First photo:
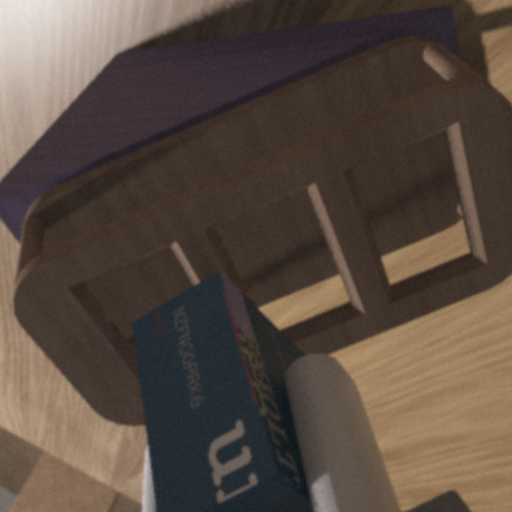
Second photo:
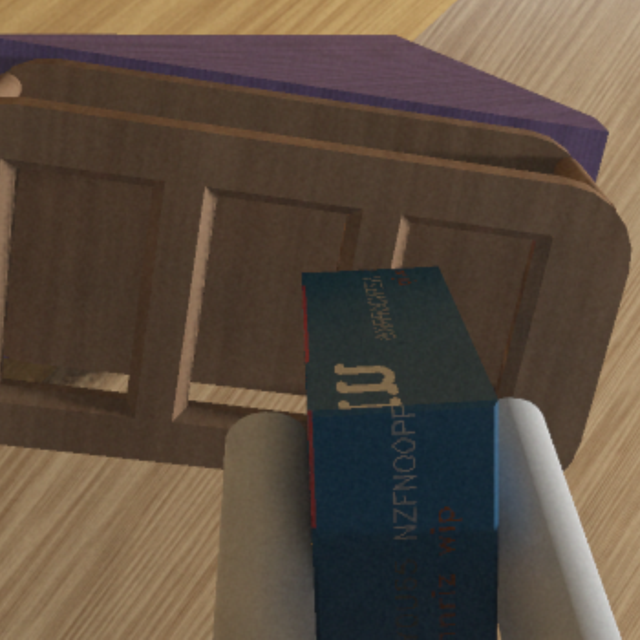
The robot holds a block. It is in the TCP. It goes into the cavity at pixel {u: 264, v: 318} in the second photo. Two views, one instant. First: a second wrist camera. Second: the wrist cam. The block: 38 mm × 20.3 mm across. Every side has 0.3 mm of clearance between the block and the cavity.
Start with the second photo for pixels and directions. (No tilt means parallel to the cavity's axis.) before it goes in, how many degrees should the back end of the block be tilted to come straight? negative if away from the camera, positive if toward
-6°
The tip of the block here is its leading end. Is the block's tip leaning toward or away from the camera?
It's leaning away from the camera.
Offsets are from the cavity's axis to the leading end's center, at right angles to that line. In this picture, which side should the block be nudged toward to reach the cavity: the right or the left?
It should be nudged toward the left.
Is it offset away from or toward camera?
Away
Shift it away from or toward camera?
Toward
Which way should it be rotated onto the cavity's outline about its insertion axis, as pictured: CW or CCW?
CW
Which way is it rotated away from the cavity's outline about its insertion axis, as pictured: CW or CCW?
CCW
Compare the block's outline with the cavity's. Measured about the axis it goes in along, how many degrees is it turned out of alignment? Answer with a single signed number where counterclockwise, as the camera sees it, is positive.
+11 degrees
